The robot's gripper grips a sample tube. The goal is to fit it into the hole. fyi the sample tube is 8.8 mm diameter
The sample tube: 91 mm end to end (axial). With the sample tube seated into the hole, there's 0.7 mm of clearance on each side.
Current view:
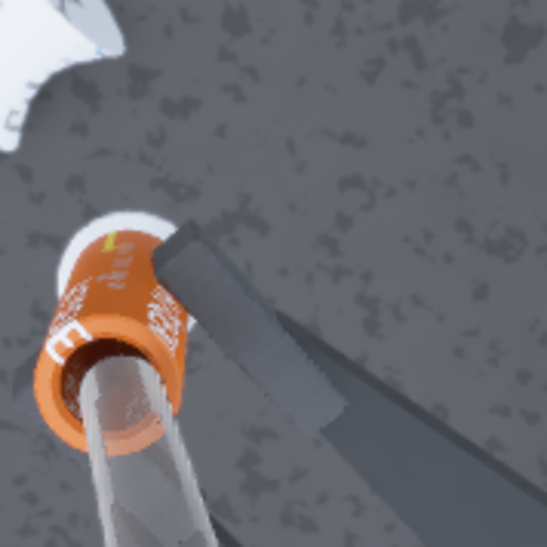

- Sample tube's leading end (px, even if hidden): (121, 394)
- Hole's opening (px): (107, 387)
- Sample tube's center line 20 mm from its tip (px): (139, 460)
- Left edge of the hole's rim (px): (59, 376)
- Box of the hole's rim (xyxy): [59, 339, 156, 434]
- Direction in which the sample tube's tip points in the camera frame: [-0.17, -0.41, 0.90]
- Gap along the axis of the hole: 2.2 mm
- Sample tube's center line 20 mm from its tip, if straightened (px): (109, 458)
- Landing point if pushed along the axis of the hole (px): (123, 388)
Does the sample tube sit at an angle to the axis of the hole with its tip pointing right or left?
Left
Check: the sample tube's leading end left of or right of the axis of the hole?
Right
